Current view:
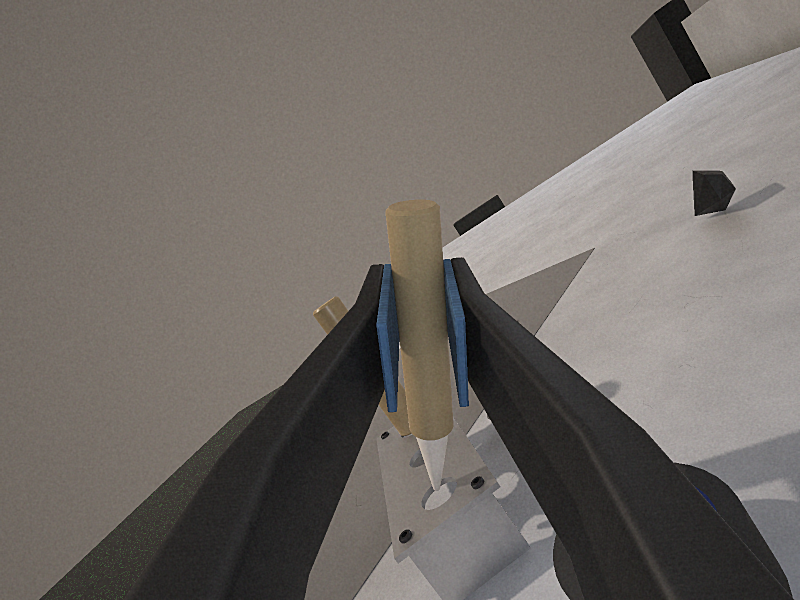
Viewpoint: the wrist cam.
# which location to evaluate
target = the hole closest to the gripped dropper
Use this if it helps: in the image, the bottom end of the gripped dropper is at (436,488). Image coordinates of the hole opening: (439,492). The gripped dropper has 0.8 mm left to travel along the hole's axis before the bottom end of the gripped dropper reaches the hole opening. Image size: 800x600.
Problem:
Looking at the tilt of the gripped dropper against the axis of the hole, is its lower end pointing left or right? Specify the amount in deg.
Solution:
left, 22°
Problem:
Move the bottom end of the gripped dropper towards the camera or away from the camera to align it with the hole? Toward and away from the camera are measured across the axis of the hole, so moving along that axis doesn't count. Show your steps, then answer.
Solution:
Lower end at (436,488), hole at (439,492)
Gap along the axis ≈ 0.8 mm
Pushed straight in, it lands at (438,490)
Its miss has a component of 2.8 px away from the camera
Scale that way ≈ 1.4 px/mm
Offset = 2.8 / 1.4 = 2.0 mm
Final answer: towards
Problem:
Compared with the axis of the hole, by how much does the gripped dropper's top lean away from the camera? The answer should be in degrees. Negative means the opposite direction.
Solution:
-24
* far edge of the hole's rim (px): (433,484)
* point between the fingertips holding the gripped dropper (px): (420,298)
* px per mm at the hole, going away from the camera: 1.4
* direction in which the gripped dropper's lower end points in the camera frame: [0.09, 0.91, 0.41]
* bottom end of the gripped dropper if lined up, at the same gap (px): (437,491)
